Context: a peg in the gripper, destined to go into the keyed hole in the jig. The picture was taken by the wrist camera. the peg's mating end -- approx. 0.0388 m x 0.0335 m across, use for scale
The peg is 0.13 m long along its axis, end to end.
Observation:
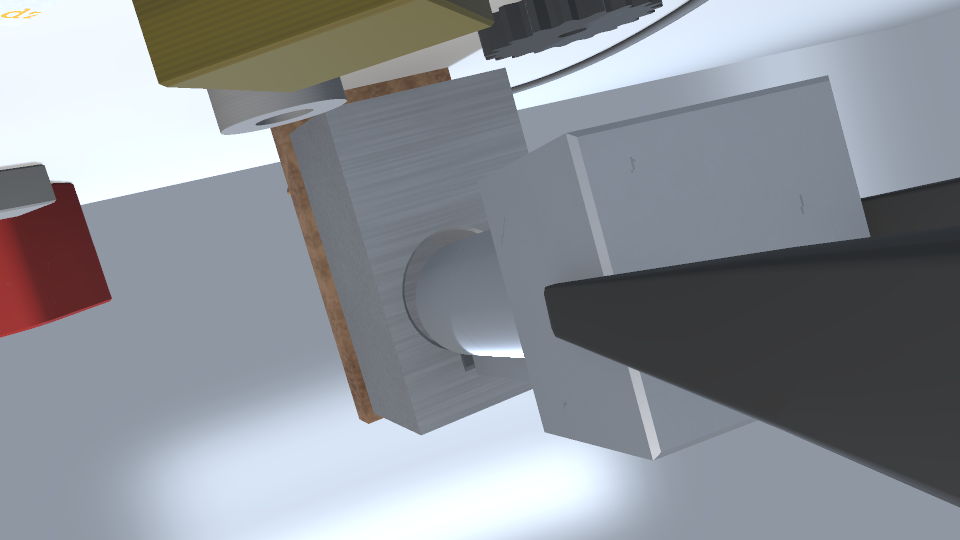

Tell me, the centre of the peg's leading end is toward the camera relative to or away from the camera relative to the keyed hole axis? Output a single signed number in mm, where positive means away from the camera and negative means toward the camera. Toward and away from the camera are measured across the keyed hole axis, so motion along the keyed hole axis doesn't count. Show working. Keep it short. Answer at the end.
Tip at (470, 297), keyed hole at (461, 288)
Gap along the axis ≈ 3.9 mm
Pushed straight in, it lands at (464, 297)
Its miss has a component of 3.5 px away from the camera
Scale that way ≈ 3.09 px/mm
Offset = 3.5 / 3.09 = 1.1 mm
Final answer: +1.1
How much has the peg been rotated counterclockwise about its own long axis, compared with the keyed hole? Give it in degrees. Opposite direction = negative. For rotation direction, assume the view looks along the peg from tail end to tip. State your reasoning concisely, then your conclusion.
Across its tip, its midline runs from (453, 237) to (486, 357)
Matched to the keyed hole, that would run from (450, 237) to (489, 356)
So it's rolled about 3° clockwise
Final answer: -3
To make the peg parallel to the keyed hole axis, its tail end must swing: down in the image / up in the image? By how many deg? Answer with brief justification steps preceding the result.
Tip at (470, 297)
50 mm back along its center line: (536, 287)
If it were straight, that would be at (556, 301)
The difference has a component of 13.4 px up in the image
At about 4.22 px/mm, that's 13.4 / 4.22 = 3.2 mm
Its tail end leans asin(3.2 / 50) = 4° that way, so its tip points down in the image
Final answer: Down, 4°
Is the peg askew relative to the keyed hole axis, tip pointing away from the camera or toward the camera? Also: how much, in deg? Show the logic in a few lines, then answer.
Tip at (470, 297)
50 mm back along its center line: (536, 287)
If it were straight, that would be at (556, 301)
The difference has a component of 19.5 px toward the camera
At about 3.68 px/mm, that's 19.5 / 3.68 = 5.3 mm
Its tail end leans asin(5.3 / 50) = 6° that way, so its tip points away from the camera
Final answer: Away, 6°
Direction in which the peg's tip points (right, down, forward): [-0.33, 0.08, 0.94]
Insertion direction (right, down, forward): [-0.42, 0.01, 0.91]
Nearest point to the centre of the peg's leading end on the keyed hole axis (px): (466, 288)
